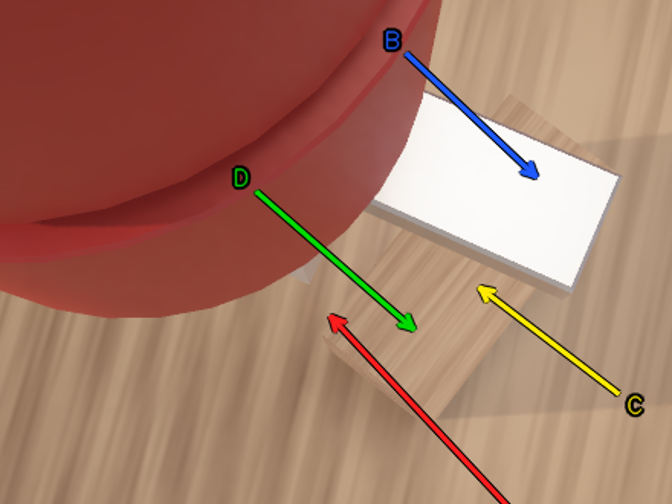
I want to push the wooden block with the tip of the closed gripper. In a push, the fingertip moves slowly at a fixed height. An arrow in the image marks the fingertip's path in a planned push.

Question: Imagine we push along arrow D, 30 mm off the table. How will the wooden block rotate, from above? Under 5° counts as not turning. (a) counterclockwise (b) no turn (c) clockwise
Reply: a
